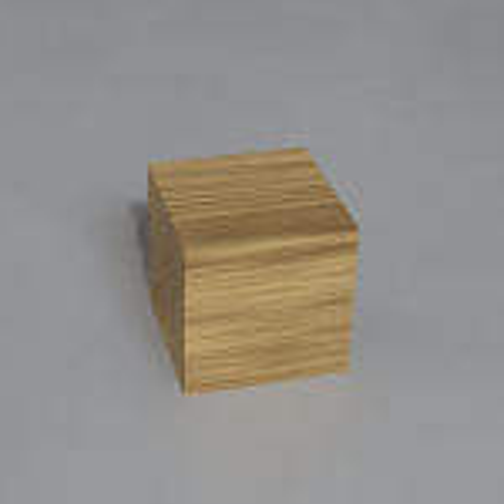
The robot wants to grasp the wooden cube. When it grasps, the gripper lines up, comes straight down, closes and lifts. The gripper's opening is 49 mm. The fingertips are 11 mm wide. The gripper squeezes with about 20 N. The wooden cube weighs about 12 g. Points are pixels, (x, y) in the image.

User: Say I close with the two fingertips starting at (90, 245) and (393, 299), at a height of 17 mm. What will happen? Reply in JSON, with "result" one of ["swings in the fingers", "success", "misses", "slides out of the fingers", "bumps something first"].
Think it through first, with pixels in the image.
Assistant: Way in: clear.
The fingers overlap it by 10 mm from their tips.
Width at the pads: 32 mm
Once gripped, the pads press on it about 15° from head-on.
Weight: about 12 g
Center of mass: (247, 266), 7 mm horizontally from the middle of where it's gripped
The pads can hold that.
Answer: {"result": "success"}
